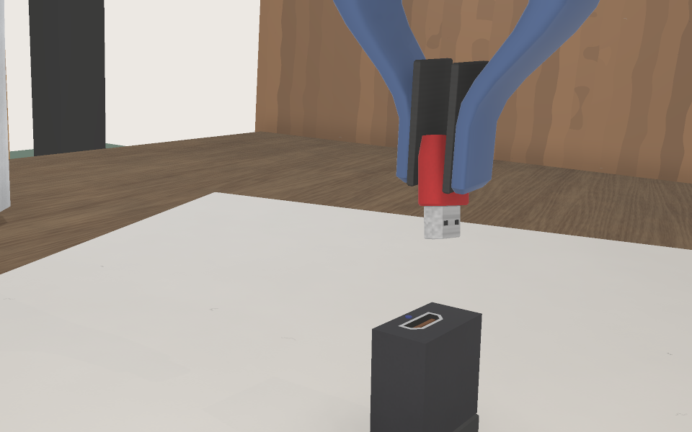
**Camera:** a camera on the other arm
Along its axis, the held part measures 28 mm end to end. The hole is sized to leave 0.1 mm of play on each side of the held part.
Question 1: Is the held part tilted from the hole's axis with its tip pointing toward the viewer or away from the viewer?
toward
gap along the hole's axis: 25.5 mm
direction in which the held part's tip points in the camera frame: [0.01, 1.00, 0.03]
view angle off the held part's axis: 86°

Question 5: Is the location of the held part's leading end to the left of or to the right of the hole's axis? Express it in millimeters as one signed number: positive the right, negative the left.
+5.0

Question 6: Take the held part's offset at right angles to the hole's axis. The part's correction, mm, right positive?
-5.0 mm
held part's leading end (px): (444, 237)
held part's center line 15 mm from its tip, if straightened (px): (446, 184)
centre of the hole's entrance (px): (423, 321)
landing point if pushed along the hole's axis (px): (440, 325)

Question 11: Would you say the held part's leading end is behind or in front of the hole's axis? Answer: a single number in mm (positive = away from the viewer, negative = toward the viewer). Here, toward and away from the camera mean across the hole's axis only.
-2.8

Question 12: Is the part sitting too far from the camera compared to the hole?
No

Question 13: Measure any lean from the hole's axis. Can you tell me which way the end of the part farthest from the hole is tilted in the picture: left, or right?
Left
